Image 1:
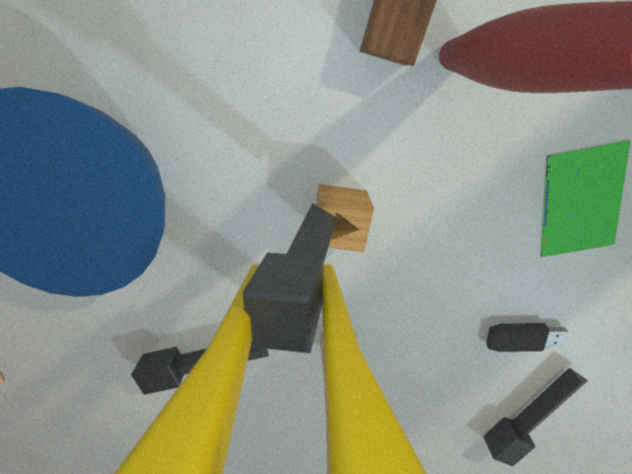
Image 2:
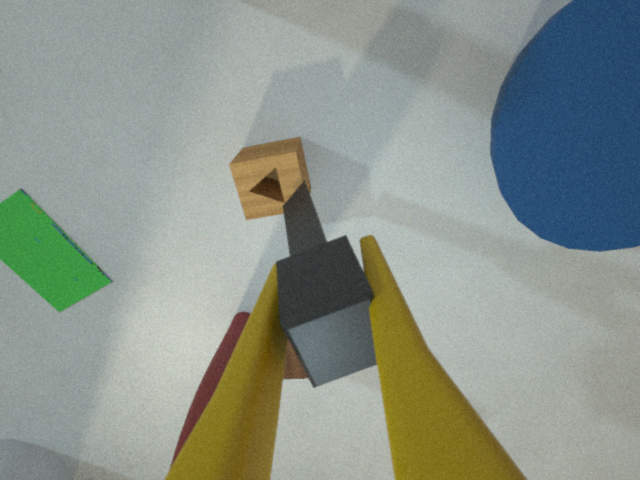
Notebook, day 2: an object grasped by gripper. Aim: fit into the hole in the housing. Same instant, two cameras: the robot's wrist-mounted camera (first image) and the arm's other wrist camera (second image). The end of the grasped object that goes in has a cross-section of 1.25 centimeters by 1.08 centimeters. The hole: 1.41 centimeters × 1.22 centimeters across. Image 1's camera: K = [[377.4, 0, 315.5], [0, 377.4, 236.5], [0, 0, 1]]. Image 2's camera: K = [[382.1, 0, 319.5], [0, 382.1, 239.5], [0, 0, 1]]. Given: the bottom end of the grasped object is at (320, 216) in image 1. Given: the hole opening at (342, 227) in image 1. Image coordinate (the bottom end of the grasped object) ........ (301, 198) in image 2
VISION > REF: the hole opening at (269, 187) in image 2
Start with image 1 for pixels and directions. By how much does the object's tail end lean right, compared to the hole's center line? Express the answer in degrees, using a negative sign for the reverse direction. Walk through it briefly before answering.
Tip at (320, 216)
50 mm back along its center line: (298, 270)
If it were straight, that would be at (323, 275)
The difference has a component of 24.2 px left
At about 3.16 px/mm, that's 24.2 / 3.16 = 7.7 mm
Its tail end leans asin(7.7 / 50) = 9° that way, so its tip points right
Answer: -9

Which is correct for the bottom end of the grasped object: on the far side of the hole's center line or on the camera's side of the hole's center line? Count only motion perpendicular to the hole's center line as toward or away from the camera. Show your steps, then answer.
Image 1: tip at (320, 216), hole at (342, 227)
Image 2: tip at (301, 198), hole at (269, 187)
Let g be the gap along the axis, d the offset away from image 1's camera, and s the offset to the right in image 1
s ≈ -9.0 mm
In image 1 it looks -6.4 mm out along the axis: 0.41 g + 0.91 d + 0.06 s = -6.4
In image 2 it looks -0.8 mm out along the axis: 0.36 g - 0.59 d + 0.72 s = -0.8
Solving: g = 3.0 mm, d = -7.8 mm
Answer: Camera's side

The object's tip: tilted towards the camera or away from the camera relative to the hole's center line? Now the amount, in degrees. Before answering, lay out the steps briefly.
Tip at (320, 216)
50 mm back along its center line: (298, 270)
If it were straight, that would be at (323, 275)
The difference has a component of 6.5 px towards the camera
At about 2.75 px/mm, that's 6.5 / 2.75 = 2.4 mm
Its tail end leans asin(2.4 / 50) = 3° that way, so its tip points away from the camera
Answer: 3° away

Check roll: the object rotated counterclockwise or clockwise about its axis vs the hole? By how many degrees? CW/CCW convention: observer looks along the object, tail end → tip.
8° counterclockwise
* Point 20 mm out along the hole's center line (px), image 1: (346, 247)
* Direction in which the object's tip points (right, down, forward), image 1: [0.15, -0.39, 0.91]
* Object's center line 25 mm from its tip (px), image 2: (308, 225)
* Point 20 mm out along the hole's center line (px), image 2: (261, 208)
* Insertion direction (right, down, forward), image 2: [0.02, -0.46, 0.89]
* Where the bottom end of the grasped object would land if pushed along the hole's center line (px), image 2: (301, 195)
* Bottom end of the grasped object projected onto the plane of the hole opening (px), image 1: (320, 213)
